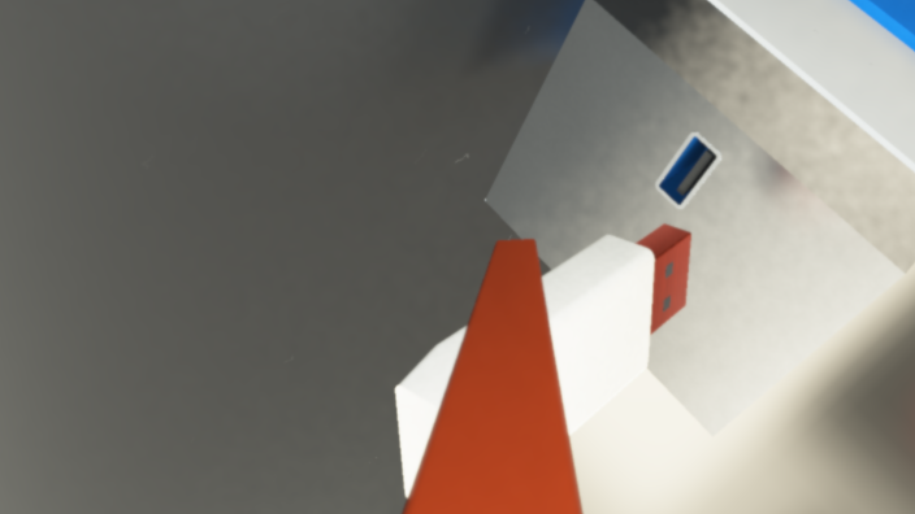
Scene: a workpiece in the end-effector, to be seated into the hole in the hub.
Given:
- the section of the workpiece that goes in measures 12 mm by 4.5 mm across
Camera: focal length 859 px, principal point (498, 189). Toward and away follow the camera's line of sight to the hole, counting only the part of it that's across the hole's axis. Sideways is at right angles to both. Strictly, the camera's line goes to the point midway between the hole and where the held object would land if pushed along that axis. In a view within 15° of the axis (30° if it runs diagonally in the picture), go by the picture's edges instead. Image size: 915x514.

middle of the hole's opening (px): (687, 171)
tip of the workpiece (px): (675, 264)
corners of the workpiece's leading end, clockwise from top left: (663, 222), (692, 231), (686, 306), (659, 295)
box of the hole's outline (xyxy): [658, 135, 718, 206]
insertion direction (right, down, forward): [0.67, -0.38, 0.64]
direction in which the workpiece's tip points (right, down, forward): [0.66, -0.34, 0.67]
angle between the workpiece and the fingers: 38°
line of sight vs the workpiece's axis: 41°
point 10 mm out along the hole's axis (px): (650, 196)
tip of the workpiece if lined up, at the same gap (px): (625, 213)
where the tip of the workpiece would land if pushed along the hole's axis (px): (734, 218)
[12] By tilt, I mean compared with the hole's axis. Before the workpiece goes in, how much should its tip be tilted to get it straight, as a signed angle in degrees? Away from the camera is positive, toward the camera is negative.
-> -3°
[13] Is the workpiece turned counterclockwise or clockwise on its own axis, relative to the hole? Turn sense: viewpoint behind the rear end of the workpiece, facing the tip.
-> counterclockwise
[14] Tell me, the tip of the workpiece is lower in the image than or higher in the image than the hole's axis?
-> lower
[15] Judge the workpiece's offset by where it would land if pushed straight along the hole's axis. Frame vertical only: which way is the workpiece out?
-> Toward the bottom
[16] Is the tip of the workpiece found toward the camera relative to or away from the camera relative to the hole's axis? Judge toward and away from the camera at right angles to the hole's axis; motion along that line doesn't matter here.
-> toward
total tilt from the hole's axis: 3°
